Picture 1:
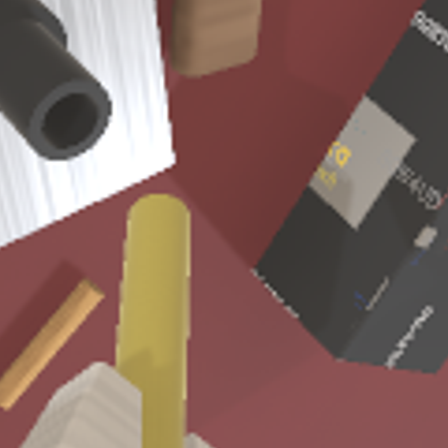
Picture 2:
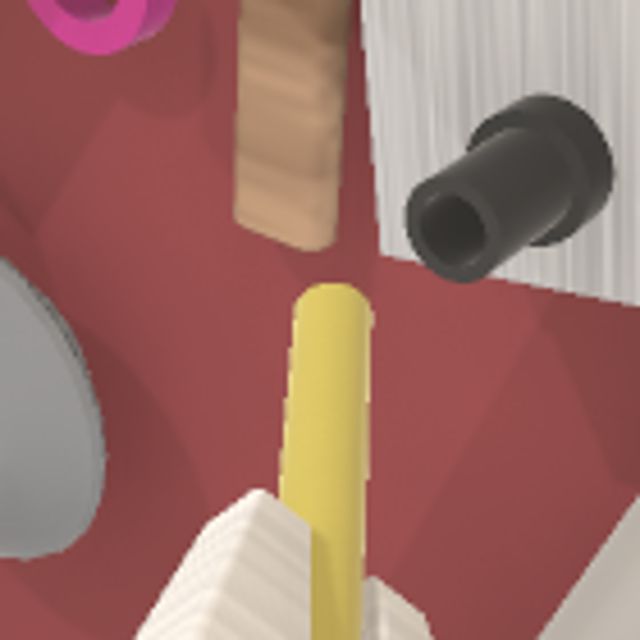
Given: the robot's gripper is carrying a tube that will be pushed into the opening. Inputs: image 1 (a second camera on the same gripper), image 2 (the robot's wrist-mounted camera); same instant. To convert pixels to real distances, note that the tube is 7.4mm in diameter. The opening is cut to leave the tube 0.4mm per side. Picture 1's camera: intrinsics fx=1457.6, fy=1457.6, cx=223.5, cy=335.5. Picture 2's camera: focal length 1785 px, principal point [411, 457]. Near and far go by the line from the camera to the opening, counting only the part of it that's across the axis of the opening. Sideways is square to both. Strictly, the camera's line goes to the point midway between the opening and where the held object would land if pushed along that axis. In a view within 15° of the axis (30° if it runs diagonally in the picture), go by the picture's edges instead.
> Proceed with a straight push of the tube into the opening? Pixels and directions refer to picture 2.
No. Swing the tube's tail end 26.7° up in the image and 20.8° farther from the camera, pivoting on its tip. Then slide it straight in.
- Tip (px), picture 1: [159, 220]
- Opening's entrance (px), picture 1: [70, 121]
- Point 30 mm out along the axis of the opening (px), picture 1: [196, 257]
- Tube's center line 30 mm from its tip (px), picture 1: [149, 389]
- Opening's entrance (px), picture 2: [452, 230]
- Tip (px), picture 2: [333, 314]
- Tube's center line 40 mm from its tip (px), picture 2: [315, 606]
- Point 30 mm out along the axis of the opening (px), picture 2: [282, 347]
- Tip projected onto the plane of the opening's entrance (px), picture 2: [454, 231]
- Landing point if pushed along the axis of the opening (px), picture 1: [69, 121]
